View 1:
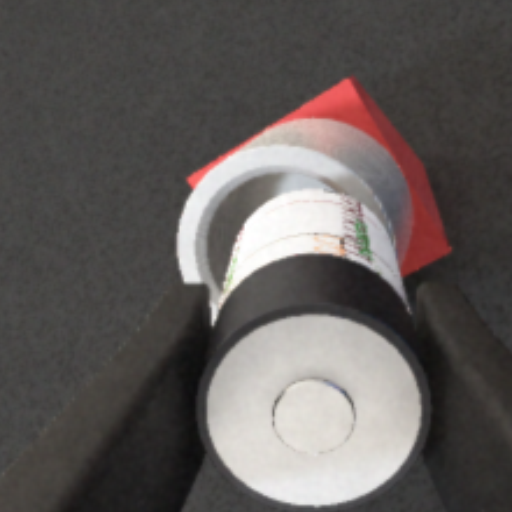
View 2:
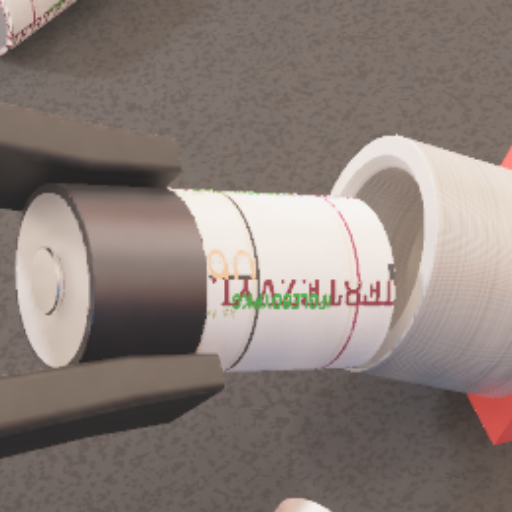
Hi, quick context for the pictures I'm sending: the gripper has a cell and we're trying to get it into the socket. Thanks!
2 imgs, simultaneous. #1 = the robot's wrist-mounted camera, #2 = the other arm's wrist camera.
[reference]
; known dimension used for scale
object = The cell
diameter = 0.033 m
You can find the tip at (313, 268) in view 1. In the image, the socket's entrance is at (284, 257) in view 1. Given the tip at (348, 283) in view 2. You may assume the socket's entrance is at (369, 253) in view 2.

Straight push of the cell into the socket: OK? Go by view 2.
No. Tilt the cell's back end 11 degrees up in the image and 5 degrees away from the camera, pivoting on its tip. Move the cell 6.5 mm up in the image and 3.1 mm away from the camera. Then slide it straight in.
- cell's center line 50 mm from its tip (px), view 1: (313, 378)
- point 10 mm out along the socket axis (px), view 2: (325, 242)
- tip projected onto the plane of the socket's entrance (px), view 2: (370, 288)
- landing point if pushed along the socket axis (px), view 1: (318, 260)
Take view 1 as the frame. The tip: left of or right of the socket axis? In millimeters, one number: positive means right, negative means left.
7.2
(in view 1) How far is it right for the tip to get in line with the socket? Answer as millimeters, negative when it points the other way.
-7.2
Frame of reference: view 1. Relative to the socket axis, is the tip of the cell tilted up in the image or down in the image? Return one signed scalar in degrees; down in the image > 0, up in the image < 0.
-1
